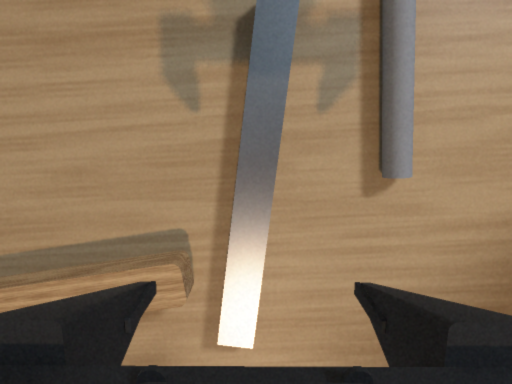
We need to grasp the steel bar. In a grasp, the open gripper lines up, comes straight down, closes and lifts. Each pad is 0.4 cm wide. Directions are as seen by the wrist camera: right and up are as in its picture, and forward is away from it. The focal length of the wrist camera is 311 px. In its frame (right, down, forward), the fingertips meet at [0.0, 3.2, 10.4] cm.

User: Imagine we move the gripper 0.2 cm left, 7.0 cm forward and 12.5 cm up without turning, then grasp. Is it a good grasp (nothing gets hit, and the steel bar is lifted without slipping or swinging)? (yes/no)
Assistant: no

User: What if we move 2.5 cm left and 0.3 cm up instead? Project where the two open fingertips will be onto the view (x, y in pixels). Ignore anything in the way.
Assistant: [81, 276] and [278, 277]
